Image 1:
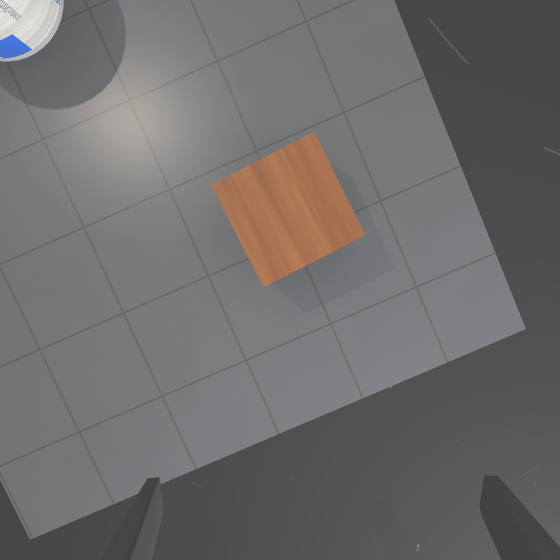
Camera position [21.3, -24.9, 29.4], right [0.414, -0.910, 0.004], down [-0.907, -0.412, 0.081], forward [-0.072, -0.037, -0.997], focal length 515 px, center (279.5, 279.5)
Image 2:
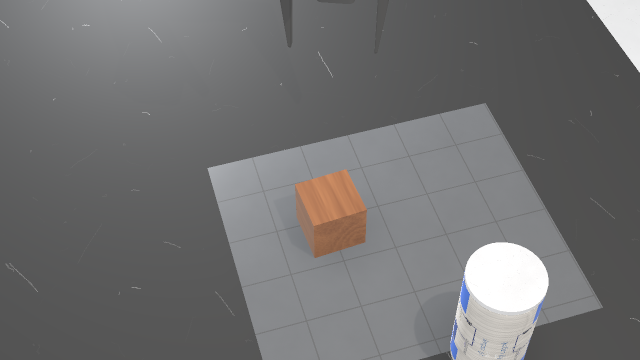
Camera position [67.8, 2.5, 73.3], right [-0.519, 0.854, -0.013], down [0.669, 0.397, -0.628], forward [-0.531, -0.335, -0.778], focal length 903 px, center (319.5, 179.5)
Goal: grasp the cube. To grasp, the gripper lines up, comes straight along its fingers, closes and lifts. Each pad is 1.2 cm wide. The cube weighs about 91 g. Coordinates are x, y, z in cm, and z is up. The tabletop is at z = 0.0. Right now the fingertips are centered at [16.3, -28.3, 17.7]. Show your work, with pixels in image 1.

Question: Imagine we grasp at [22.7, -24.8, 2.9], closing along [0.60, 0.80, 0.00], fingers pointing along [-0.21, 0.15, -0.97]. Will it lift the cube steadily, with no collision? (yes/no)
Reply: Open fingertips: [250, 146] and [321, 276]
Their height above the table: 2.9 cm
Way in: clear.
The fingers overlap it by 2.6 cm from their tips.
Width at the pads: 5.3 cm
Once gripped, the pads press on it head-on.
Weight: about 91 g
Center of mass: [287, 213]
The pads can hold that.
Answer: yes
